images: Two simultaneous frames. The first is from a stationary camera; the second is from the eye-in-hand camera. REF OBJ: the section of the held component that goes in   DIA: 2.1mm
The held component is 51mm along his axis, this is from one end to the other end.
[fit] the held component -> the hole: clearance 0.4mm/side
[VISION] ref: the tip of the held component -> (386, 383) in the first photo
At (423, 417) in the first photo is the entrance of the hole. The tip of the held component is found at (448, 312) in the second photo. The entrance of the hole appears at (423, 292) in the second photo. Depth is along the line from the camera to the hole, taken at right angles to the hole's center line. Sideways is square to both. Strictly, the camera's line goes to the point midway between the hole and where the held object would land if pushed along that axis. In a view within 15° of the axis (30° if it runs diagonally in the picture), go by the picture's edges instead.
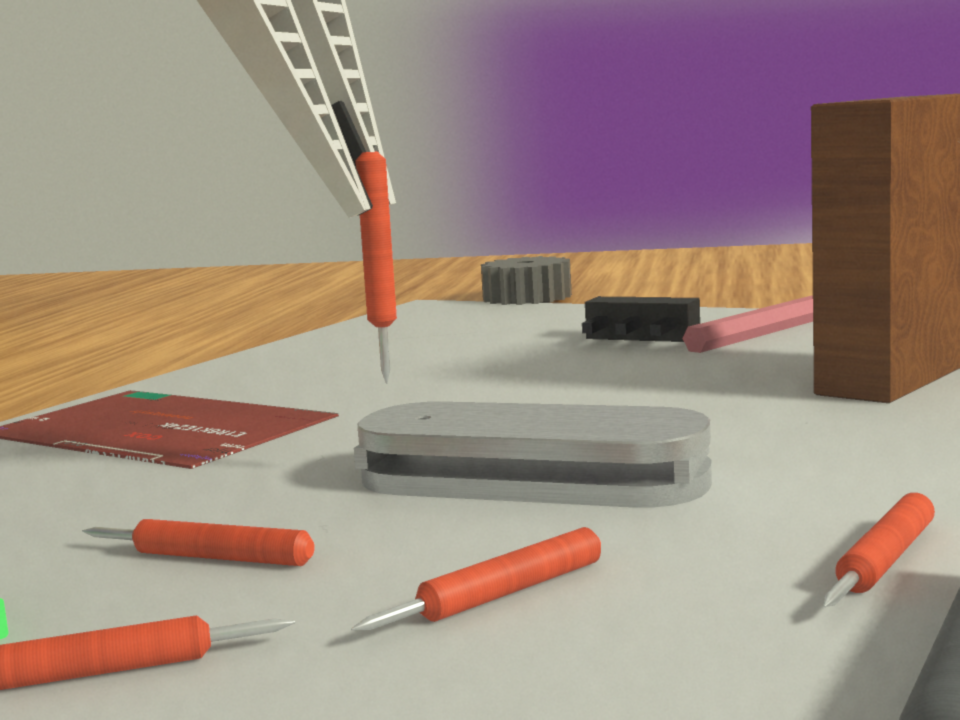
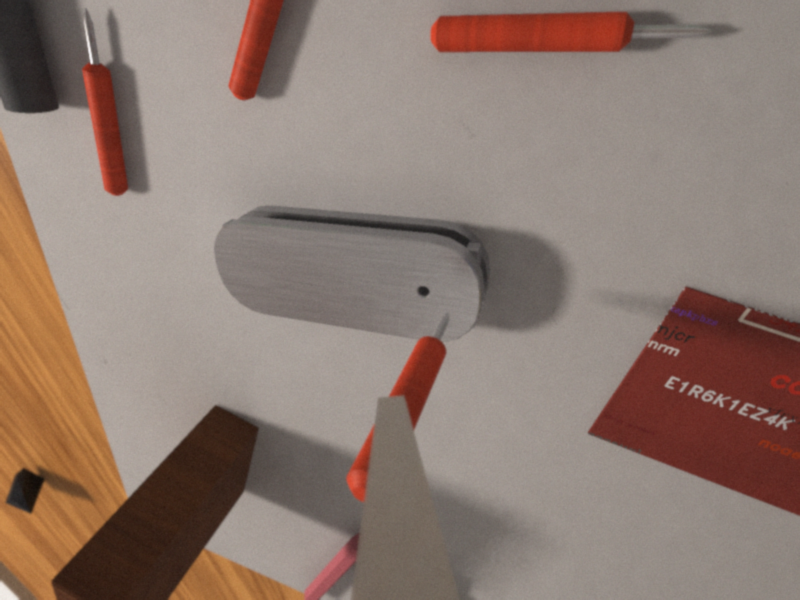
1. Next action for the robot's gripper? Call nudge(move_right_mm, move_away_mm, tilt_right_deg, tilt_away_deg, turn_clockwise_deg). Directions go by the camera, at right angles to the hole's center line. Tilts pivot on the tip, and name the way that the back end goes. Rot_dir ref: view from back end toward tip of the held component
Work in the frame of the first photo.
nudge(7.5, -3.4, 0, 0, 0)
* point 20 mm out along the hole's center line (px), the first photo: (416, 329)
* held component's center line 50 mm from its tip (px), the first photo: (370, 157)
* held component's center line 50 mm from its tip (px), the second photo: (365, 488)
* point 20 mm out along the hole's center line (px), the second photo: (397, 337)
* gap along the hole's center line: 7.6 mm
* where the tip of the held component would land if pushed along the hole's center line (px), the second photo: (455, 296)
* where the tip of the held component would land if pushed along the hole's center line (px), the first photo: (389, 416)
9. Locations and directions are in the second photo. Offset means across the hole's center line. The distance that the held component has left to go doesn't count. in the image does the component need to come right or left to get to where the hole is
left
